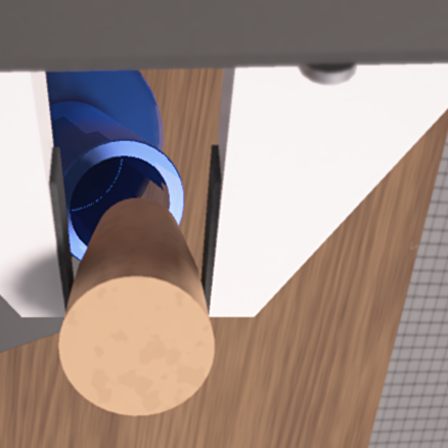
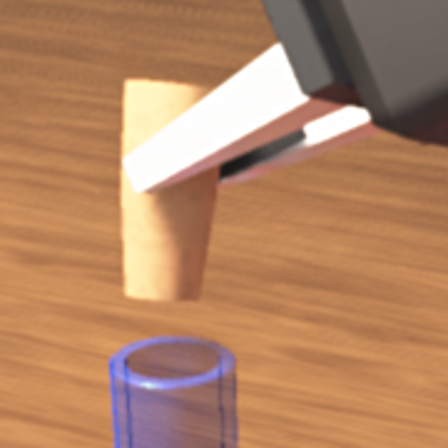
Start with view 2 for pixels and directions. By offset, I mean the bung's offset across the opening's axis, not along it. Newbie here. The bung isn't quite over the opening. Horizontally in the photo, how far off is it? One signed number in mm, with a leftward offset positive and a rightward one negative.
+1.4 mm

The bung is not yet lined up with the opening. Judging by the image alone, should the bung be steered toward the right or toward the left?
Toward the right

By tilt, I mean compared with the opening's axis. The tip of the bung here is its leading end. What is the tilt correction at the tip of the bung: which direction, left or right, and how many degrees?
Right, 7°

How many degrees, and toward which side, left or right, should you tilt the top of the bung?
7 degrees, left

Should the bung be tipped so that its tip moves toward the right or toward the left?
Its tip should move toward the right.

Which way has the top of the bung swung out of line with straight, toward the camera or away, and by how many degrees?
Away from the camera, 17°

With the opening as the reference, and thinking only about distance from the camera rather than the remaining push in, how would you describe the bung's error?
Further from the camera than the target

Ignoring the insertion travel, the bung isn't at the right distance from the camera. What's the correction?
Bring it closer to the camera.

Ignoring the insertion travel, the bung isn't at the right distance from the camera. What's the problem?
It's too far from the camera.
